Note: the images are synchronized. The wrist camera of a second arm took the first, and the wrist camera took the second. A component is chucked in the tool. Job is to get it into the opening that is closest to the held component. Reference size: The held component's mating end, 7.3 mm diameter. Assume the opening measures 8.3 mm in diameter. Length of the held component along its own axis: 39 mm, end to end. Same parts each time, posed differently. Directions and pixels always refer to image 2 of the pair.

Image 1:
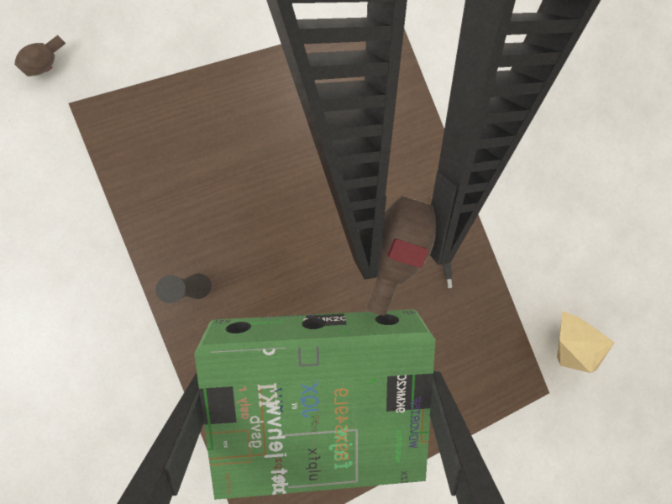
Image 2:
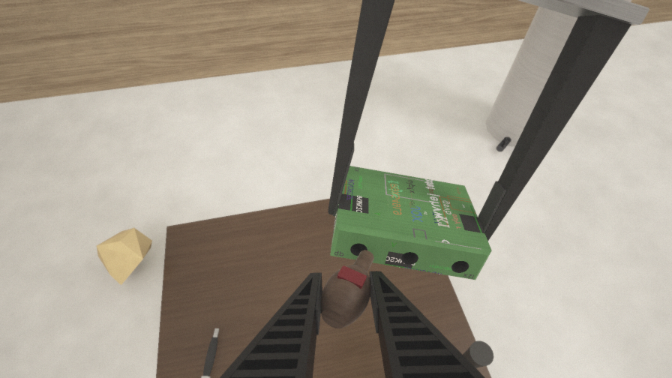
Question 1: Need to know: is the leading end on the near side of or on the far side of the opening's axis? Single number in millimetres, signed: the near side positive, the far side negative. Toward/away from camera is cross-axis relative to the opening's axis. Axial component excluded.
0

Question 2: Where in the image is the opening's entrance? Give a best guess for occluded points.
x=358, y=249

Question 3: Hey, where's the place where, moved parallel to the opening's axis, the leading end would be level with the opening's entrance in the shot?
x=367, y=250

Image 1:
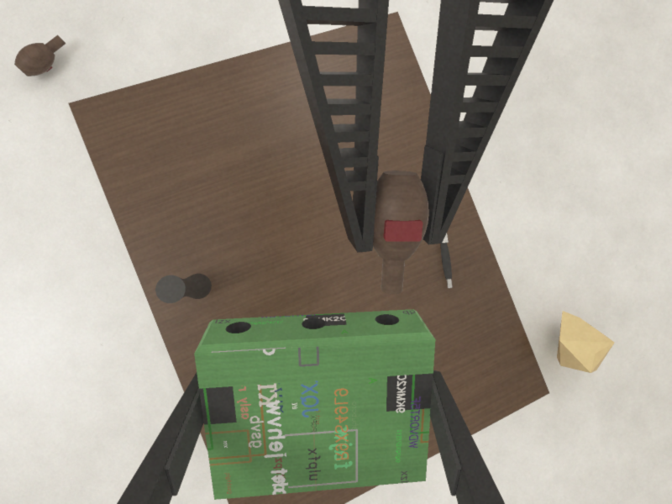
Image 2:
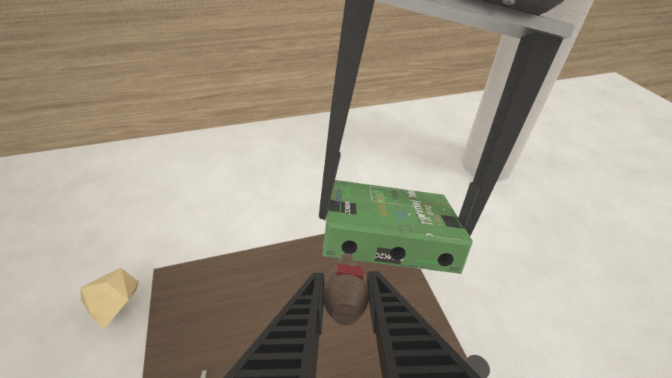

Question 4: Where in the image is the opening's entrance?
x=349, y=247

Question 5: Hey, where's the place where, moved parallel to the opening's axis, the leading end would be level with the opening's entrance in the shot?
x=346, y=247

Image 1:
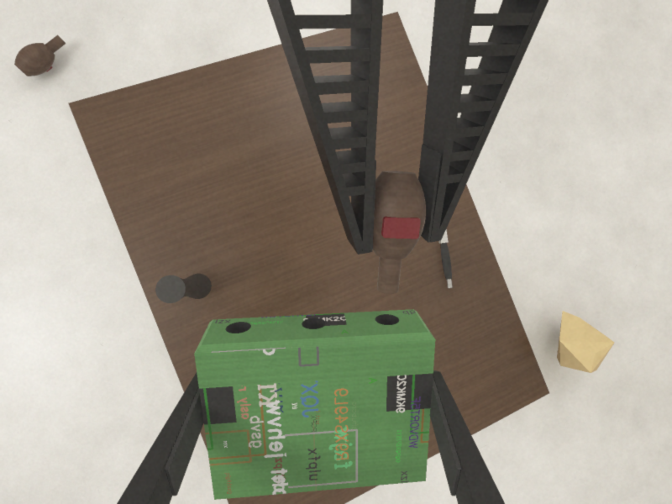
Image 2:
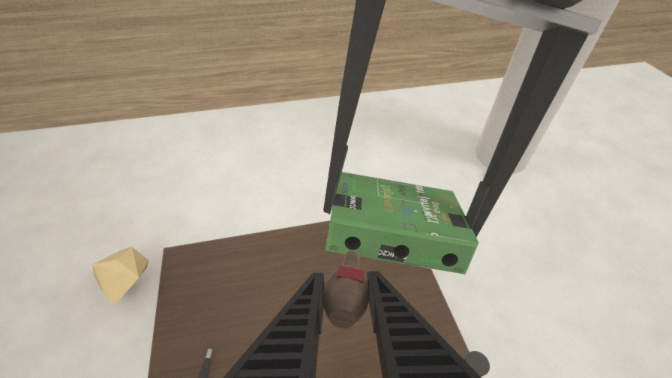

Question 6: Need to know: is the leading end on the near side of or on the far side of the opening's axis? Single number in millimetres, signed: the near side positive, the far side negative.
0

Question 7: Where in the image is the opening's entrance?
x=352, y=243

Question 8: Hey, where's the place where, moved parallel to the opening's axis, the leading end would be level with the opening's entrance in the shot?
x=352, y=243

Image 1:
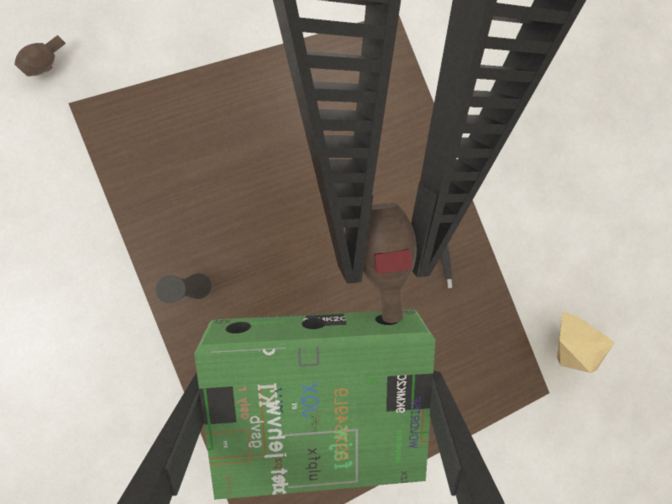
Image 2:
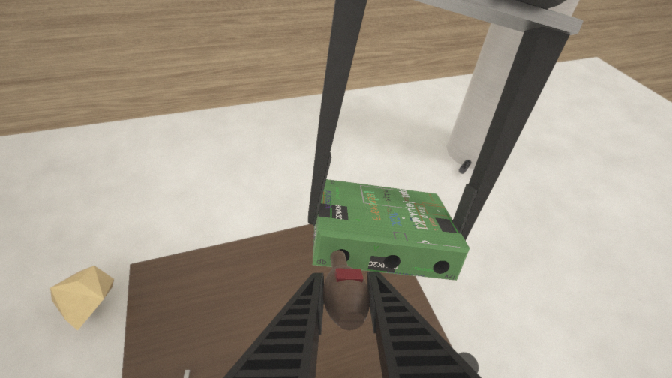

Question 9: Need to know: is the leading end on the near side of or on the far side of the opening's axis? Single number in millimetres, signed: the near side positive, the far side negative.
1

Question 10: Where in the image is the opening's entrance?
x=341, y=256

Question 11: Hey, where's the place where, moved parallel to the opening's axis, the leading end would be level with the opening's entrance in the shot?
x=337, y=255
